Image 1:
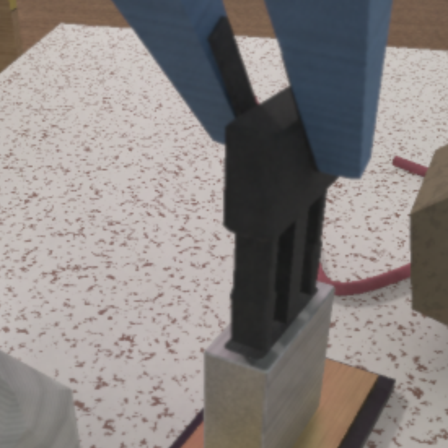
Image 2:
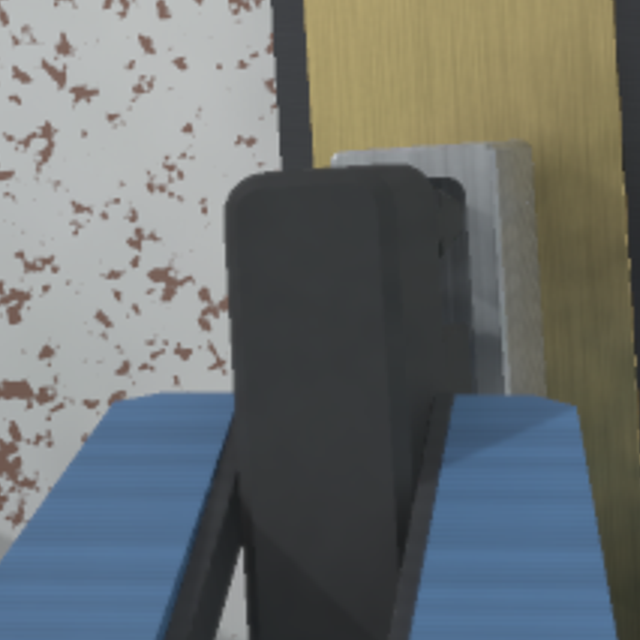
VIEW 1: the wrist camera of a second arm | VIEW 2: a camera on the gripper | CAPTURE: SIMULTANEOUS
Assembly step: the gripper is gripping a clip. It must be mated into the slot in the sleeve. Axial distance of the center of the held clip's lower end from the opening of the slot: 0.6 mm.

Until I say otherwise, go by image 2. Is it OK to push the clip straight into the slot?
Yes. It's lined up and straight, so guide it straight in.

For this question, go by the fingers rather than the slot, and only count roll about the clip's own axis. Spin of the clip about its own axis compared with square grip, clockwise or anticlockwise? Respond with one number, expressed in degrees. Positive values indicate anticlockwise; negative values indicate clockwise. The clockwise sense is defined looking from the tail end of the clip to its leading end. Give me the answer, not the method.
4

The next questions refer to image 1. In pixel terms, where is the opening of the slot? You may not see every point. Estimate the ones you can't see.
(274, 316)

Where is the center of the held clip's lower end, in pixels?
(275, 313)

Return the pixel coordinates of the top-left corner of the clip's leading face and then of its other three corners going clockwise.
(285, 280), (316, 289), (264, 351), (229, 340)

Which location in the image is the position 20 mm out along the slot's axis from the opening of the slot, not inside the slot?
(280, 230)

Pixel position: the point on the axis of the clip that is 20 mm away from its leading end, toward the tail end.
(282, 227)

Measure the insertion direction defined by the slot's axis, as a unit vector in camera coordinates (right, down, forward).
[-0.05, 0.79, 0.61]

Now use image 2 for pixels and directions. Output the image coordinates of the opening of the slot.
(424, 360)

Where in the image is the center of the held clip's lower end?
(425, 359)

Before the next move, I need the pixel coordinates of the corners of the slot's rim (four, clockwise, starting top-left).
(362, 181), (464, 175), (486, 539), (384, 545)

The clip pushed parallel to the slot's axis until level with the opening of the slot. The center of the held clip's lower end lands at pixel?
(427, 359)

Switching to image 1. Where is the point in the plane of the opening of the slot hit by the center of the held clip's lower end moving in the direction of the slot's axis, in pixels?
(275, 316)

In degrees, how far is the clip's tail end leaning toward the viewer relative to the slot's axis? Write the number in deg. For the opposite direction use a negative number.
0

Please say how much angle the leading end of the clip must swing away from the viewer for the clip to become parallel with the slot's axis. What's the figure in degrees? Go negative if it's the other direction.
0
